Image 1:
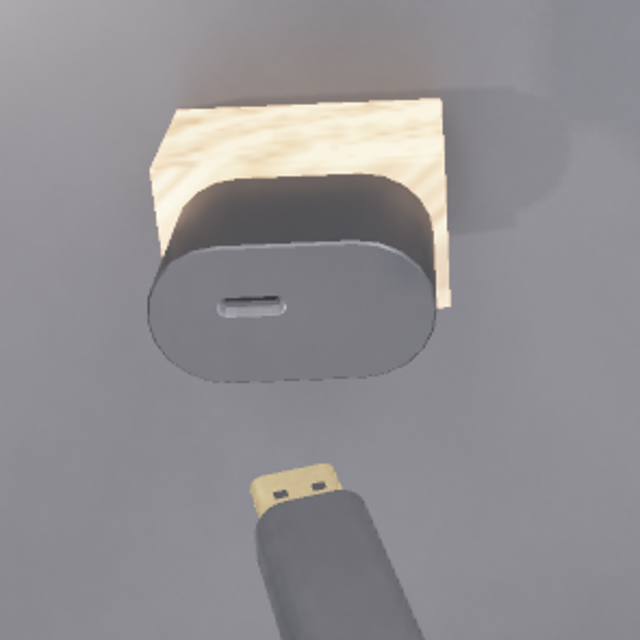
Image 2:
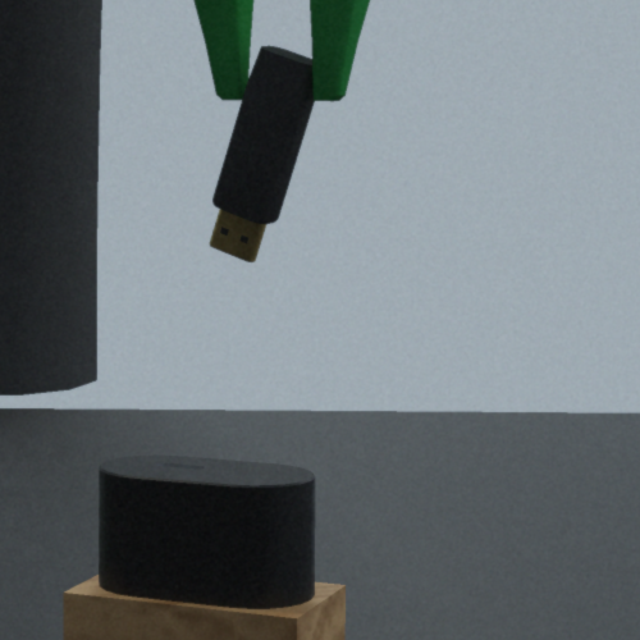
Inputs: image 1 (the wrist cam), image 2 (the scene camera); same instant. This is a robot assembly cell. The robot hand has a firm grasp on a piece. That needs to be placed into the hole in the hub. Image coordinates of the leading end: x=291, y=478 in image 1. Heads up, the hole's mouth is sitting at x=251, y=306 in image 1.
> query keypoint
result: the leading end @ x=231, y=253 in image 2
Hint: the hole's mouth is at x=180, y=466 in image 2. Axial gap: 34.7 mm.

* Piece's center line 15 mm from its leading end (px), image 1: x=332, y=589
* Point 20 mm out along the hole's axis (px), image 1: x=229, y=403
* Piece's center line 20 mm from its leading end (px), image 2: x=267, y=135
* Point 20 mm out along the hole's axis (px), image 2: x=181, y=343
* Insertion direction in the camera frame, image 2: [0.00, 1.00, 0.10]
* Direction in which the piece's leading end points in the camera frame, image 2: [-0.26, 0.93, 0.26]
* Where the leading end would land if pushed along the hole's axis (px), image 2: x=231, y=468
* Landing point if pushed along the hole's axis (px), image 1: x=316, y=294
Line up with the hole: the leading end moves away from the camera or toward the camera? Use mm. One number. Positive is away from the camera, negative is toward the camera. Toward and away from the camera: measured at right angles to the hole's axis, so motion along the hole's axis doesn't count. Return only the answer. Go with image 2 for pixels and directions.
+2
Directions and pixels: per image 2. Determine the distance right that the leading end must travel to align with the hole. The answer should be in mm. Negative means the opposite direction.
-8
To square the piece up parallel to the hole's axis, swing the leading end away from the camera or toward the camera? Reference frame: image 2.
Toward
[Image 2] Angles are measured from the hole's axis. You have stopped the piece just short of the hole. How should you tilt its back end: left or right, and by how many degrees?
Left, 16°
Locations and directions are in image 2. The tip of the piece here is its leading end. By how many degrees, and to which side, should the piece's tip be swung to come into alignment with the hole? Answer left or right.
16 degrees, right
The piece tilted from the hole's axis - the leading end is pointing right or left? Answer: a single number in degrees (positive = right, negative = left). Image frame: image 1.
-18
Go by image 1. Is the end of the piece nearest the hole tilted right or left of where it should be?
left
